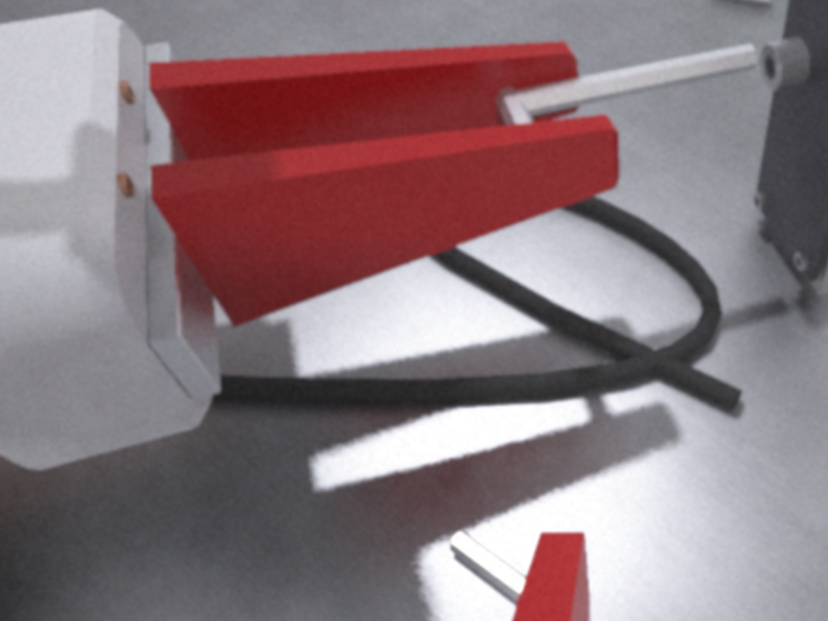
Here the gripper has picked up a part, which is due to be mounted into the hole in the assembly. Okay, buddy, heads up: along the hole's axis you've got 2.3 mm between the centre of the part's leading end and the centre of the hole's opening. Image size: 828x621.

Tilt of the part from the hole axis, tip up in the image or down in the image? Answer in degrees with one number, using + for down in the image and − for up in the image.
1

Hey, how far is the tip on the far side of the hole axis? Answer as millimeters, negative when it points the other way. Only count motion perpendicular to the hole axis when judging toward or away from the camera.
4.4

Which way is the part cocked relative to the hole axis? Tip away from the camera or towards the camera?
Towards

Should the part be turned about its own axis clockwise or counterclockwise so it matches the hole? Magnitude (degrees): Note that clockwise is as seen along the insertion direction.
Unclear from this view: somewhere between 31° clockwise and 2° counterclockwise. I'd look again from closer, or from another side.

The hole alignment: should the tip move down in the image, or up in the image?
Down

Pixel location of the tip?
(753, 56)

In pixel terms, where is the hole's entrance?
(769, 67)

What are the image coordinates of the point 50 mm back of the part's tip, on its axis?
(586, 90)

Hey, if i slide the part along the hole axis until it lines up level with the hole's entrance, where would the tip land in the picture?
(760, 54)
